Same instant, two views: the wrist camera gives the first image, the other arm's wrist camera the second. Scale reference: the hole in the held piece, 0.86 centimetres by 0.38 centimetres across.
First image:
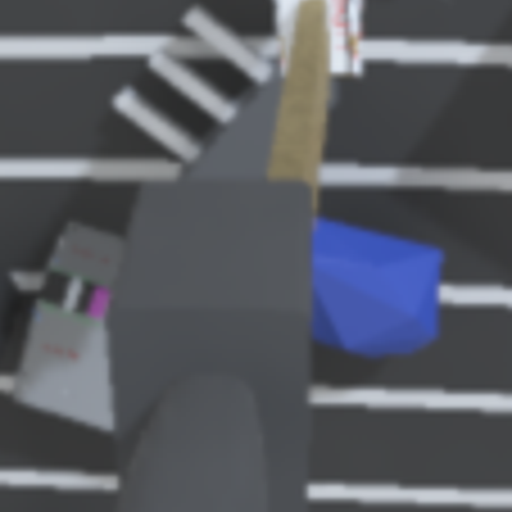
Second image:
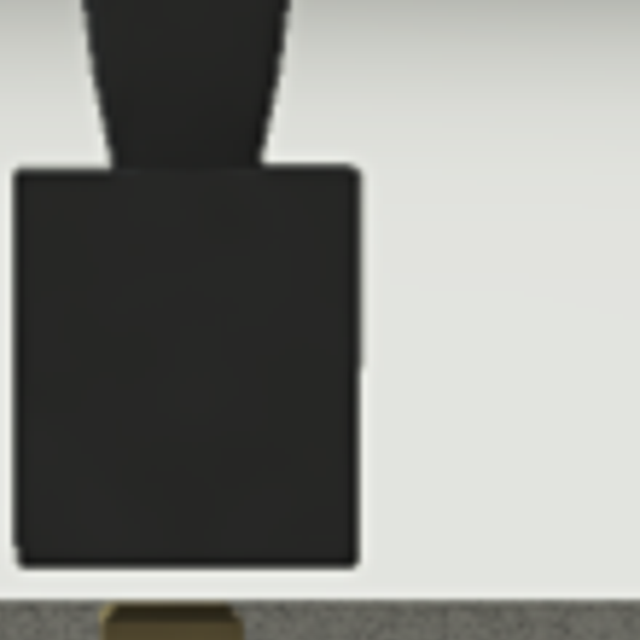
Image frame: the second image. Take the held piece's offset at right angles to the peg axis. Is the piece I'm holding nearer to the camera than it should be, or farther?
It's nearer than it should be.

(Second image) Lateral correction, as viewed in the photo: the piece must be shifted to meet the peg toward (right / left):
Left

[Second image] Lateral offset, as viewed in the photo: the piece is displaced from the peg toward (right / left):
Right

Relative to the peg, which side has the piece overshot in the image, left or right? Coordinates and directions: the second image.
Right

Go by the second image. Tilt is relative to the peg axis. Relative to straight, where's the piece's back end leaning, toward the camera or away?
It's leaning away from the camera.
